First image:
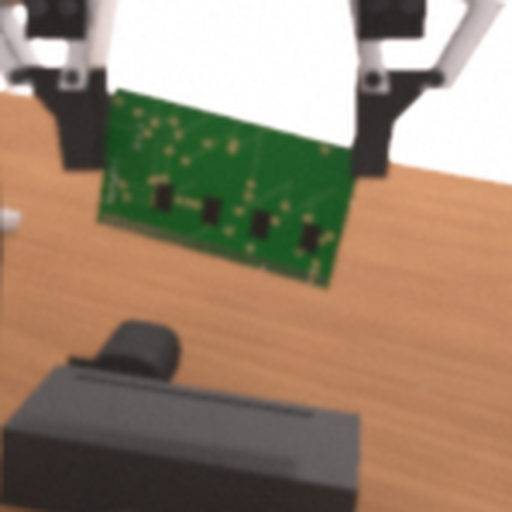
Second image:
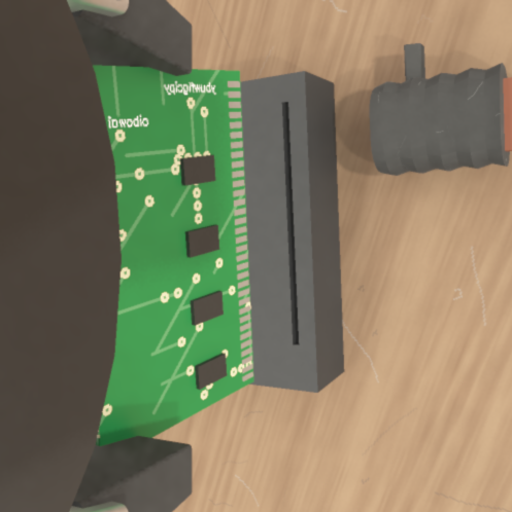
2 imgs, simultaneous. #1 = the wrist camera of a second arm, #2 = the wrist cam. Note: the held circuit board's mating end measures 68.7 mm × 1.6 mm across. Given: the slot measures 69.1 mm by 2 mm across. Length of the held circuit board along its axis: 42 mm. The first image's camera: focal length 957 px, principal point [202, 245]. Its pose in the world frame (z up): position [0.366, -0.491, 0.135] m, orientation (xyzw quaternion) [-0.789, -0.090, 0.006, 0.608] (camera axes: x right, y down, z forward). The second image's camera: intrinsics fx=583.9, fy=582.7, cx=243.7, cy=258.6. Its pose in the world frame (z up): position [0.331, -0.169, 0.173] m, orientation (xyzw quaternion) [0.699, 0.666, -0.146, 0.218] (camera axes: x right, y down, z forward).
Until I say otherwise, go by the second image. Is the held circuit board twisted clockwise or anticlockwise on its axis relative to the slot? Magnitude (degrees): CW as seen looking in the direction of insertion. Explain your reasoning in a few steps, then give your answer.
Across its leading end, its midline runs from [237, 77] to [251, 375]
Matched to the slot, that would run from [227, 79] to [261, 377]
So it's rolled about 5° clockwise
Answer: clockwise, 5°
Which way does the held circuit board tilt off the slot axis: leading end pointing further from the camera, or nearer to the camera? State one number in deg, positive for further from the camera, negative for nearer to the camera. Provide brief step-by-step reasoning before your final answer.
Leading end at [245, 235]
30 mm back along its center line: [136, 265]
If it were straight, that would be at [160, 248]
The difference has a component of 29.5 px further from the camera
At about 4.4 px/mm, that's 29.5 / 4.4 = 6.7 mm
Its rear end leans asin(6.7 / 30) = 13° that way, so its leading end points nearer to the camera
Answer: -13
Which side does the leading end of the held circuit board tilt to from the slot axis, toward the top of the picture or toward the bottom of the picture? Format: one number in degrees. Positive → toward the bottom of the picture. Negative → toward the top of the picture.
-5
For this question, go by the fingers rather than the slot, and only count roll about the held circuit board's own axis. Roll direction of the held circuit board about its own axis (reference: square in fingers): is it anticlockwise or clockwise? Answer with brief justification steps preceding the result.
Across its leading end, its midline runs from [237, 77] to [251, 375]
Square in the fingers, that would run from [223, 80] to [265, 378]
So it's rolled about 7° clockwise
Answer: clockwise
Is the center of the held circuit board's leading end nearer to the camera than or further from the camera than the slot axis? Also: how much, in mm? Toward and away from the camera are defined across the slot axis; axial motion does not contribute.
nearer, 7.8 mm
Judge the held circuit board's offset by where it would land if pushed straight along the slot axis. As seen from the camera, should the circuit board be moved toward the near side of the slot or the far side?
far
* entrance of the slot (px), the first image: [191, 395]
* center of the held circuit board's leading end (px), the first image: [210, 254]
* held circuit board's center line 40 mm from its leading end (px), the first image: [235, 123]
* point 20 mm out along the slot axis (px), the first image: [198, 329]
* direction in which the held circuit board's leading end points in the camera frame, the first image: [-0.16, 0.87, 0.47]
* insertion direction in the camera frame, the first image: [-0.10, 0.96, 0.26]
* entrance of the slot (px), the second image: [290, 225]
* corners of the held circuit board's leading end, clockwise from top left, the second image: [234, 78], [240, 77], [254, 375], [249, 374]
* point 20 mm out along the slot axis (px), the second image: [257, 230]
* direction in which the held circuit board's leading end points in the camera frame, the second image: [0.66, -0.21, 0.72]
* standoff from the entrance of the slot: 40.0 mm
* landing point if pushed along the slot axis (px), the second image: [316, 224]
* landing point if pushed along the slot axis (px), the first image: [196, 384]
